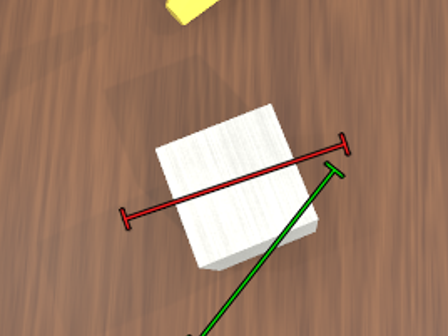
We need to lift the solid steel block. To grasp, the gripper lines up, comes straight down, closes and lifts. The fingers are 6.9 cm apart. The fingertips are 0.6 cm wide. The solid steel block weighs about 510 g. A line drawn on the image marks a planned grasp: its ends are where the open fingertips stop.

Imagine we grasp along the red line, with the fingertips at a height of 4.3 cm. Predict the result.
It's held firmly, and lifts cleanly.
